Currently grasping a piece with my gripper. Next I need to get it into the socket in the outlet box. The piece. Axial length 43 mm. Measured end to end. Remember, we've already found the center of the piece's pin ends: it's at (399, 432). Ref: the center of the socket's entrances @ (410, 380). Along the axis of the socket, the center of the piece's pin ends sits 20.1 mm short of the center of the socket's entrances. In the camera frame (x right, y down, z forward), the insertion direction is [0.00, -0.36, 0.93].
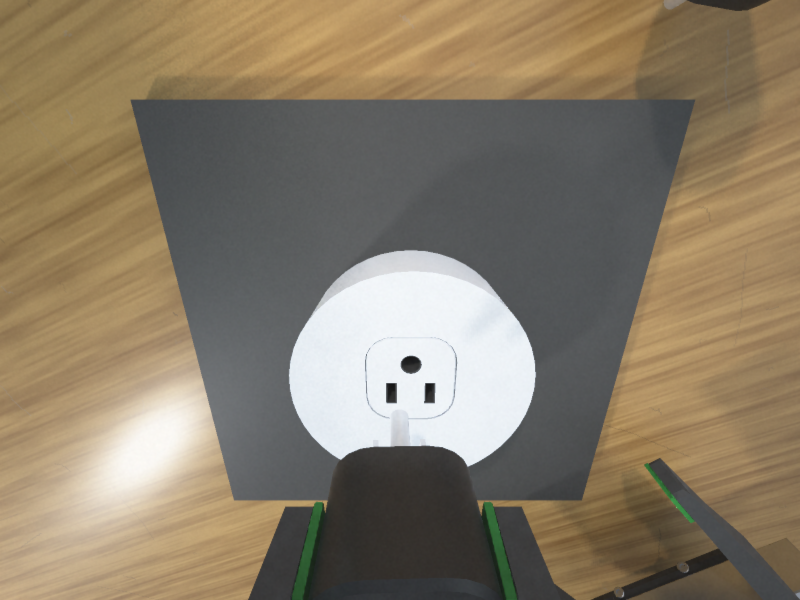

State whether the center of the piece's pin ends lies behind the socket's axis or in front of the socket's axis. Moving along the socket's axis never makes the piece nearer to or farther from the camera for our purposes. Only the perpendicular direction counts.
Behind

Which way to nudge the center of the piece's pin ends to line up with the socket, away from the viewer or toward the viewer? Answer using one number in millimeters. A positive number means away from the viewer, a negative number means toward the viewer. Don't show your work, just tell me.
-2.7

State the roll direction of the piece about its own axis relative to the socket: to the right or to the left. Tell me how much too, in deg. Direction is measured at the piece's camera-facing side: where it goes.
0°
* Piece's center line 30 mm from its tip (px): (402, 551)
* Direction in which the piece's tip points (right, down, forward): [-0.02, -0.36, 0.93]
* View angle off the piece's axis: 43°
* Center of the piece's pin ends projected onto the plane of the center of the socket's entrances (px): (399, 387)
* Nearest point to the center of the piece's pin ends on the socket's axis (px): (413, 424)
